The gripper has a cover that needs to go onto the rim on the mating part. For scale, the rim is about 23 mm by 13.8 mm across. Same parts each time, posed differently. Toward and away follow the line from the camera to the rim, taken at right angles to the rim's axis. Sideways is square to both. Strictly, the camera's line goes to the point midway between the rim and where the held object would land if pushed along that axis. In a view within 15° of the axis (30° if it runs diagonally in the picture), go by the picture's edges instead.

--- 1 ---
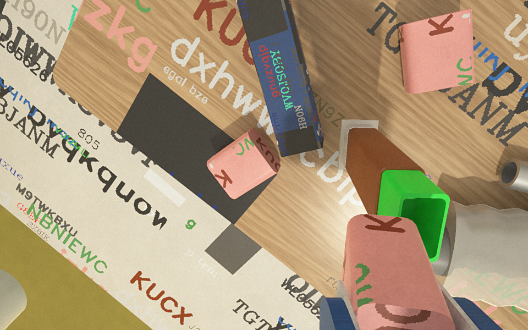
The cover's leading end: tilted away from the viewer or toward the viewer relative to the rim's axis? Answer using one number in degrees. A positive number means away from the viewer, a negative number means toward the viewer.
-1
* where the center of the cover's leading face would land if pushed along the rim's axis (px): [374, 249]
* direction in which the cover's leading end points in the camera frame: [0.19, -0.40, 0.90]

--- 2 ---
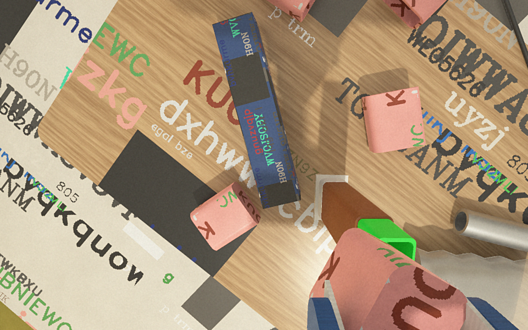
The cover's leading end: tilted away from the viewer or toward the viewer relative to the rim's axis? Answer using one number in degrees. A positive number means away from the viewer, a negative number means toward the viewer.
4
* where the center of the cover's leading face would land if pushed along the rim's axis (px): [342, 260]
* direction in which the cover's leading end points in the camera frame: [-0.08, -0.03, 1.00]

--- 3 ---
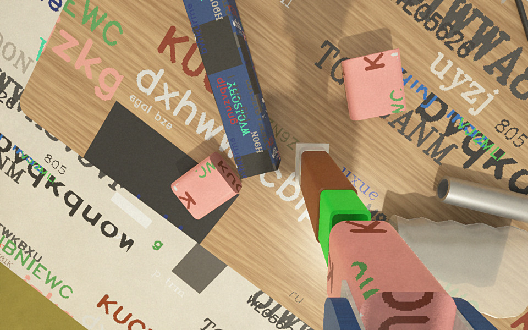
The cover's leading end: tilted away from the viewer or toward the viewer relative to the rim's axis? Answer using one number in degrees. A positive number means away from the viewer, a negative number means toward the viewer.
0
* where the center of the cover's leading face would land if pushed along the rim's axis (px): [348, 241]
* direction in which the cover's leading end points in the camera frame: [0.00, -0.26, 0.97]

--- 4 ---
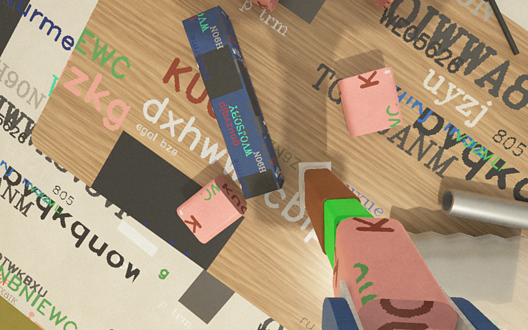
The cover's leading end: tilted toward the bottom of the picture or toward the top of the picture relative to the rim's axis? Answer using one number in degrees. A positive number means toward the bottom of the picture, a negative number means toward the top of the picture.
-11
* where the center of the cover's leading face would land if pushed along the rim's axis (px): [354, 240]
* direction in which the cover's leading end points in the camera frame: [0.07, -0.34, 0.94]

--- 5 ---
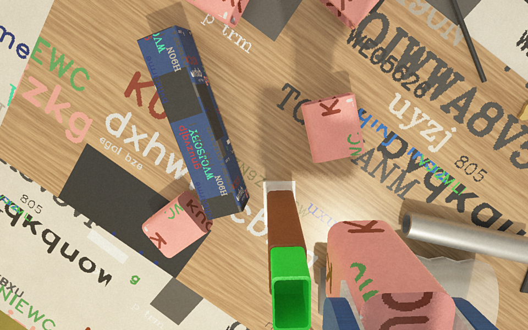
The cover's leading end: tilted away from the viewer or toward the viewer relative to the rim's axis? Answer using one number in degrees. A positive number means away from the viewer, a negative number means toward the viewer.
0
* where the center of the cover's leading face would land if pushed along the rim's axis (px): [348, 244]
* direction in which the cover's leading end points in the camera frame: [-0.02, -0.27, 0.96]

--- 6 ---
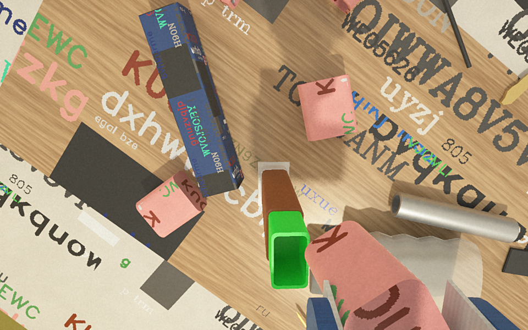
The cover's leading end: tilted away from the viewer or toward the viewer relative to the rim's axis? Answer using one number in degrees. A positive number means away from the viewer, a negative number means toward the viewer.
1
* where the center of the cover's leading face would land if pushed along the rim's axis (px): [332, 238]
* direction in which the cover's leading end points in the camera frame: [-0.13, -0.19, 0.97]

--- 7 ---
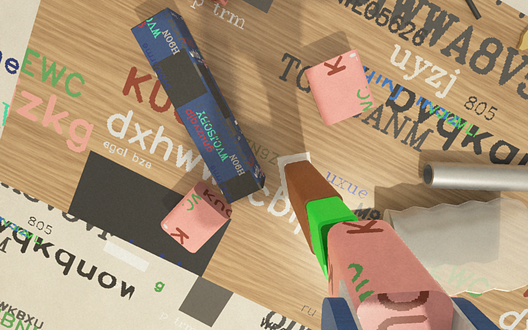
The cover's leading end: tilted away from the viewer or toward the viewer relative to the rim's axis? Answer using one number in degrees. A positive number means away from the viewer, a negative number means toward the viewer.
0
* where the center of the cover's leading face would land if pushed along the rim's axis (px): [347, 244]
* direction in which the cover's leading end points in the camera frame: [0.00, -0.26, 0.97]

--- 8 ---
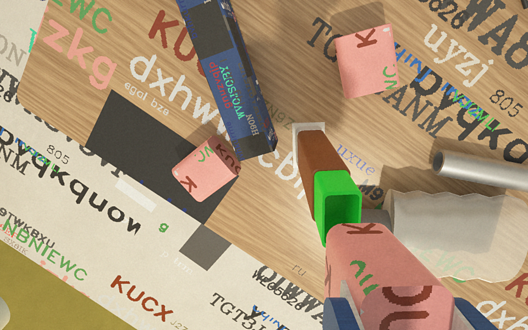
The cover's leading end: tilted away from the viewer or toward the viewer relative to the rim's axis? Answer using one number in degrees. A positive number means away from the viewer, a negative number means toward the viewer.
6
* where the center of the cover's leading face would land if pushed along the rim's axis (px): [341, 230]
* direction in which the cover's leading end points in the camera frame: [-0.04, -0.20, 0.98]
